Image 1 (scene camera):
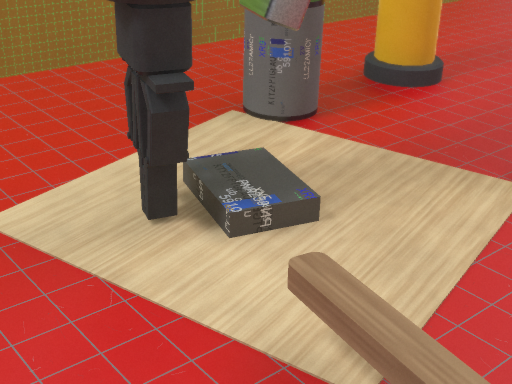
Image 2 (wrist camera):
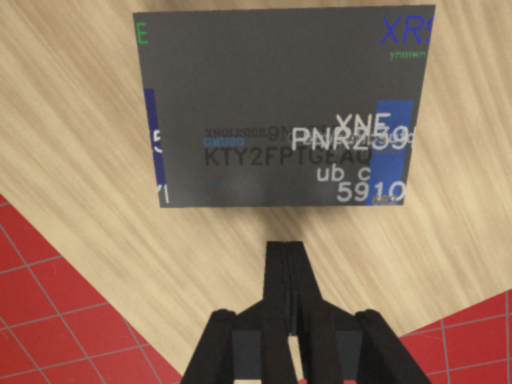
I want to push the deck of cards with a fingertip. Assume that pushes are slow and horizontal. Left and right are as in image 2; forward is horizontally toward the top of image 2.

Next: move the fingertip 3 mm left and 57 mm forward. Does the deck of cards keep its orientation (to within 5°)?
Yes.
